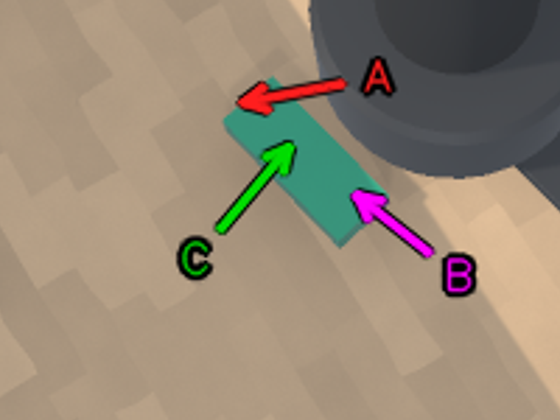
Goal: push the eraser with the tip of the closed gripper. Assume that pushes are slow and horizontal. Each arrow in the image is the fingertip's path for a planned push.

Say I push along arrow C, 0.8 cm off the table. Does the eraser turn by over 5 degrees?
Yes
